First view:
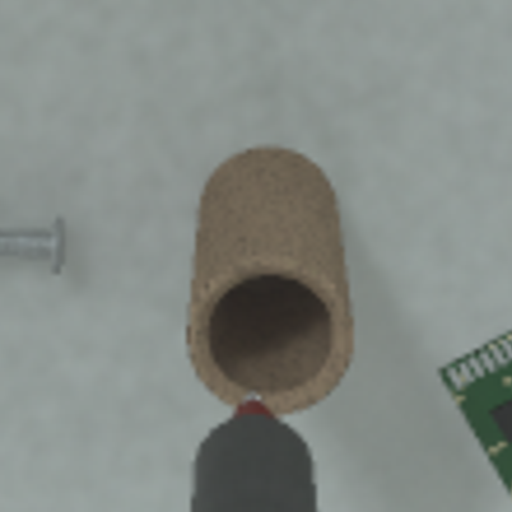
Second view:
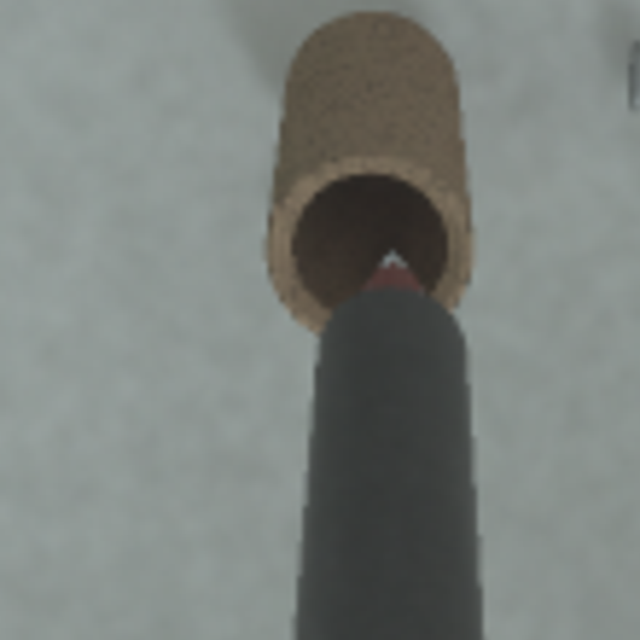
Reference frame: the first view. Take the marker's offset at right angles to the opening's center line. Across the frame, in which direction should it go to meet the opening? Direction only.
right

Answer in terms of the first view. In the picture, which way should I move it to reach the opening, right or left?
right

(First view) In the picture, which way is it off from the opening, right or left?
left

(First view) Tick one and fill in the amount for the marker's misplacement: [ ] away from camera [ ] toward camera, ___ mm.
Away from camera, 4 mm

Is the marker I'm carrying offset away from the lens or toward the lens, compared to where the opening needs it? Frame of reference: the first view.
It's offset away from the lens.
